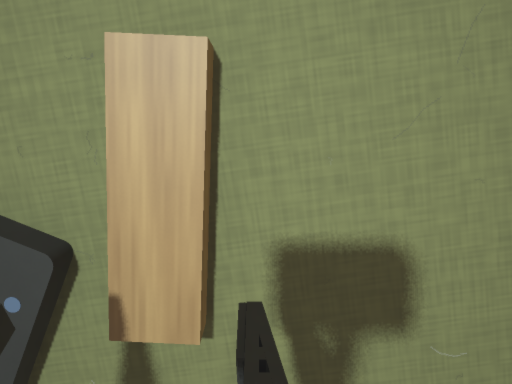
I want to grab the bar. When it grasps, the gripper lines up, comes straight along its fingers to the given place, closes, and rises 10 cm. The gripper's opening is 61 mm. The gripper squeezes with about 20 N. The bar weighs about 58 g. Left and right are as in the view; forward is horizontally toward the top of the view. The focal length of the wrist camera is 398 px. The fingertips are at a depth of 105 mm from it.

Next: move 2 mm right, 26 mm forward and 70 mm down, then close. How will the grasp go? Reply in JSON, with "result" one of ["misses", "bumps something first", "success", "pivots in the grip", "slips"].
{"result": "success"}
